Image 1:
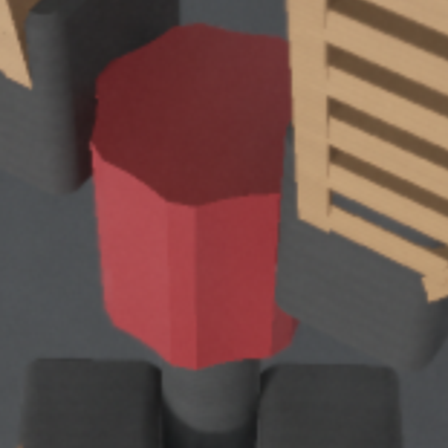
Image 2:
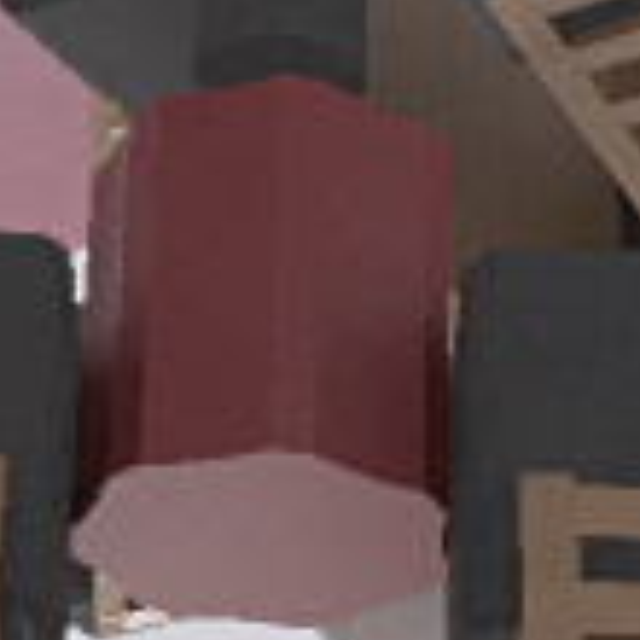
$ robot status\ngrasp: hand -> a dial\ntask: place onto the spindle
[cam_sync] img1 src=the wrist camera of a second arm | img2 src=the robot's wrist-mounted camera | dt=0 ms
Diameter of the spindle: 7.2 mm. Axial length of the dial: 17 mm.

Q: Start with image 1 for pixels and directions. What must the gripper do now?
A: It's lined up and straight, so slide it straight on.
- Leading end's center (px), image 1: (211, 282)
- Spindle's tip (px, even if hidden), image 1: (211, 307)
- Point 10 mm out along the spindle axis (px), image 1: (213, 214)
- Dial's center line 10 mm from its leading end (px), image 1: (211, 184)
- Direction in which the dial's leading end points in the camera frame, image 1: [0.01, 0.57, 0.82]
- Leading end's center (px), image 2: (275, 176)
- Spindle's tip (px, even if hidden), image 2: (277, 114)
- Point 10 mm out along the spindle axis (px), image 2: (271, 325)
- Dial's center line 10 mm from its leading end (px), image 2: (267, 392)
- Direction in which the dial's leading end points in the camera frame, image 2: [0.05, -0.83, 0.55]
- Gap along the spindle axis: 3.0 mm
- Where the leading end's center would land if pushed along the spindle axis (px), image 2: (277, 115)
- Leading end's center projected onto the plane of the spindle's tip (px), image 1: (211, 308)
